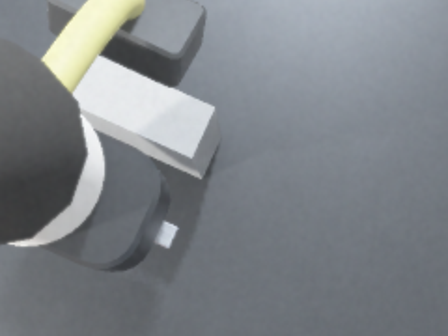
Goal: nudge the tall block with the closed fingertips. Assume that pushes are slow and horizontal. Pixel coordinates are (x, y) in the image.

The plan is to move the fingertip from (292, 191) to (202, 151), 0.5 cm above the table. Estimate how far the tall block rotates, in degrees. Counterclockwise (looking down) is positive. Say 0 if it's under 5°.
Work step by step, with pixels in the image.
In the image, it goes mostly left.
The center of mass is at (143, 116). Projected to the push's height, it's at (150, 128).
The push's line passes through the center of mass.
Pushing left, through the center of mass, slides it with almost no turn.
Answer: 0
